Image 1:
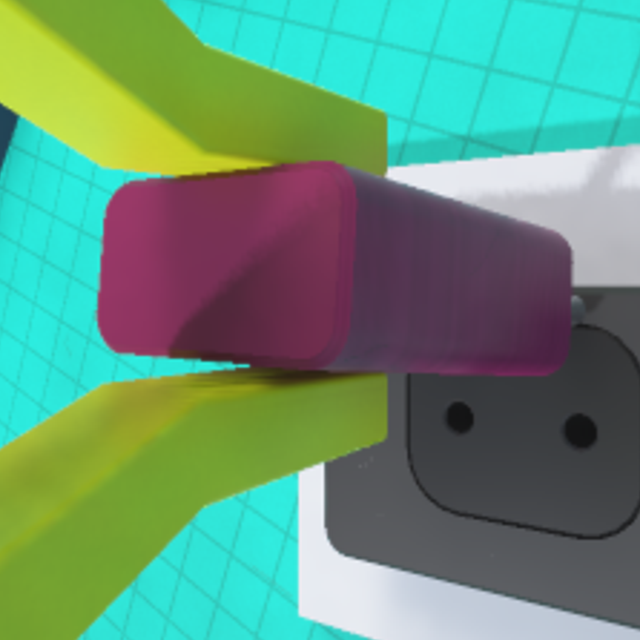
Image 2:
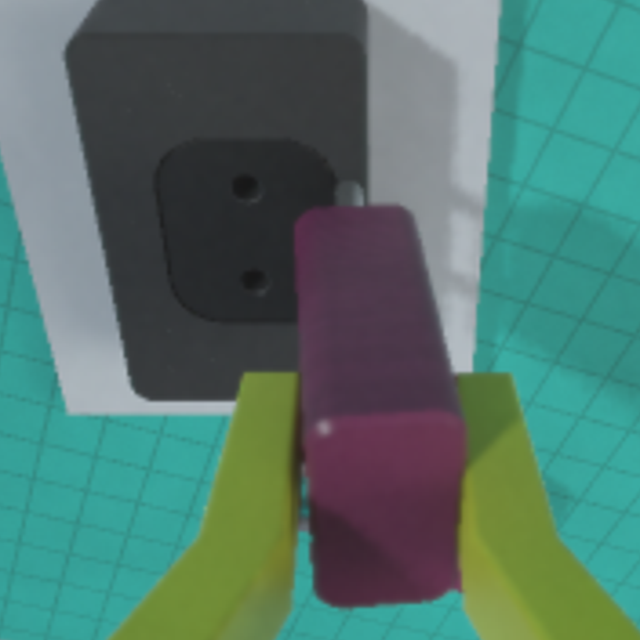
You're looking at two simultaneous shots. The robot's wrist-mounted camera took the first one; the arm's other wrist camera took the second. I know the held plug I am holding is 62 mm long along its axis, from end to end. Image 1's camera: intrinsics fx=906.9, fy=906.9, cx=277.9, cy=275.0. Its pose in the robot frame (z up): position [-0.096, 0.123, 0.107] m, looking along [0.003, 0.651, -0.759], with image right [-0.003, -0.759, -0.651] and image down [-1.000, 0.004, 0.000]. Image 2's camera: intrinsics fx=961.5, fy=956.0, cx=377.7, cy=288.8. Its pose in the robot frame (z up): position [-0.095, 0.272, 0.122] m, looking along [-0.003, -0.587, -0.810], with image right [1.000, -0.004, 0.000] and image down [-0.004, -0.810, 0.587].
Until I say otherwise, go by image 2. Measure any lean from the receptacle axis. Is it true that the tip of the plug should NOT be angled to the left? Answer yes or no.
yes
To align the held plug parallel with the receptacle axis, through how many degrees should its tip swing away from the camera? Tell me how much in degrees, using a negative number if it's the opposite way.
-1
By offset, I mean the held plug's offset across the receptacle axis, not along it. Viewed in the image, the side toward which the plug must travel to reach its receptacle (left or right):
Left
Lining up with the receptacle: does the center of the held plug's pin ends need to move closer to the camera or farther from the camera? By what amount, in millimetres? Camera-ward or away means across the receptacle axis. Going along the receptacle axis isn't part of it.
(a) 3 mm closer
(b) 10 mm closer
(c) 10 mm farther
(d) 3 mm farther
d
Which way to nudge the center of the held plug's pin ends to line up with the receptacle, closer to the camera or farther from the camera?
Farther
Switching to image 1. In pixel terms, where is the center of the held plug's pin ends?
(508, 308)
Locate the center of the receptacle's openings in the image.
(515, 424)
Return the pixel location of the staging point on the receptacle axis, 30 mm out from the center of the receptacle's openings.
(404, 454)
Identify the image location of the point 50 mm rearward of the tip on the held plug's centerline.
(287, 276)
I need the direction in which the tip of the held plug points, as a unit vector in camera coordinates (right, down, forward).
[0.65, 0.09, 0.75]
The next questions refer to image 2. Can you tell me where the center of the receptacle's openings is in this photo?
(250, 237)
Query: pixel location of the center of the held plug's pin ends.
(349, 239)
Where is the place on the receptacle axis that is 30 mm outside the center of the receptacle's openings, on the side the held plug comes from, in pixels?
(228, 348)
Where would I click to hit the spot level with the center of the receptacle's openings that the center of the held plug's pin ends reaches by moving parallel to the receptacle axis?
(349, 234)
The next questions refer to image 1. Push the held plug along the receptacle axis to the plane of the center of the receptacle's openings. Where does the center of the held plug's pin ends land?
(513, 308)
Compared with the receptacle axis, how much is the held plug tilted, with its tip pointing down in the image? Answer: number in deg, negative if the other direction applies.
5
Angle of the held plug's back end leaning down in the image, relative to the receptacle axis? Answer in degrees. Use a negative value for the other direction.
-5
